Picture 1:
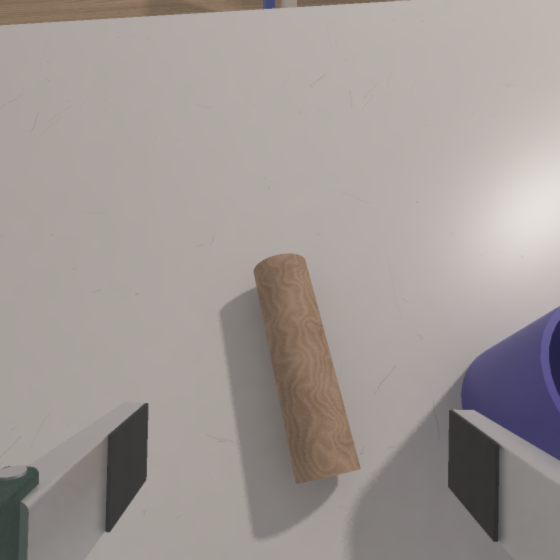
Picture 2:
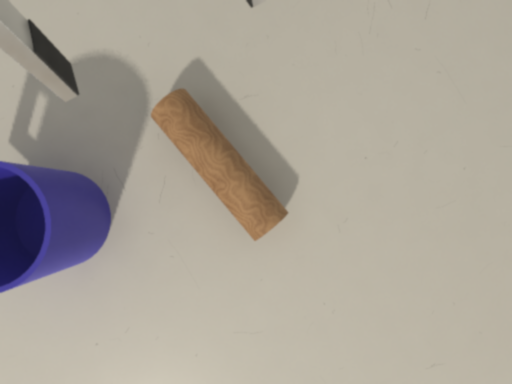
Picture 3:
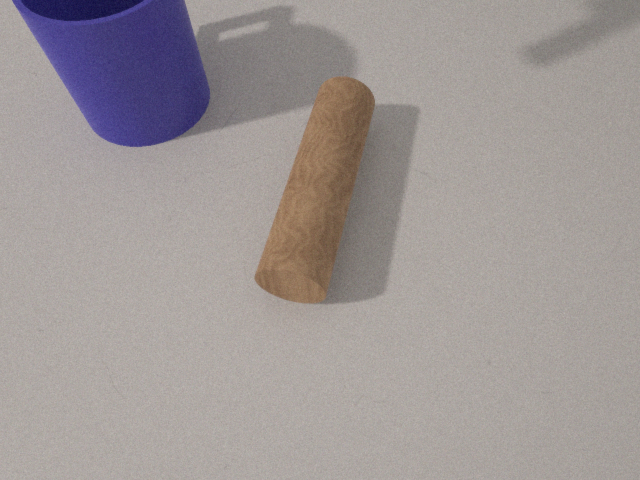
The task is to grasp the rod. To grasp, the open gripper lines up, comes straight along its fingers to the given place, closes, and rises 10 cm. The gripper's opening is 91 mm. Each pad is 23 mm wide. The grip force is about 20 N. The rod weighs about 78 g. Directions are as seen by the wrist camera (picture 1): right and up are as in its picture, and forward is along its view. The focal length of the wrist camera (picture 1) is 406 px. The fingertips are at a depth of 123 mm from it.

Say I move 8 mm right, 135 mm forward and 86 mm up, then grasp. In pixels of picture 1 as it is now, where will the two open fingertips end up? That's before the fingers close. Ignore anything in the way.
(230, 222) and (372, 225)

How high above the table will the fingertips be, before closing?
43 mm

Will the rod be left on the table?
Yes.
